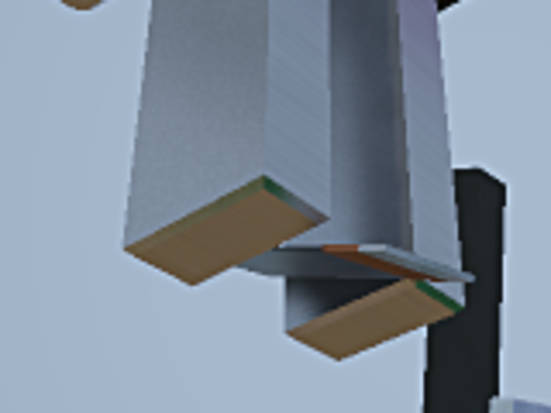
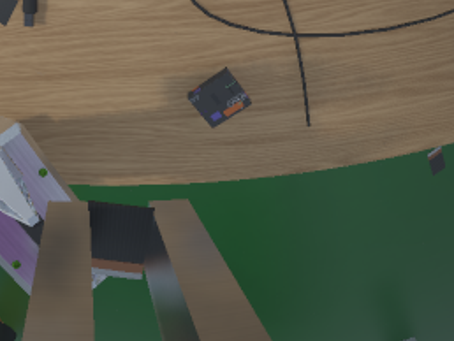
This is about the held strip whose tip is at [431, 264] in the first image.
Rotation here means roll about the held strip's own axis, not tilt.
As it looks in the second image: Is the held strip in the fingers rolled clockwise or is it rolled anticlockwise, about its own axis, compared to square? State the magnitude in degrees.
11.4° clockwise
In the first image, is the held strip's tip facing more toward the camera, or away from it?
toward
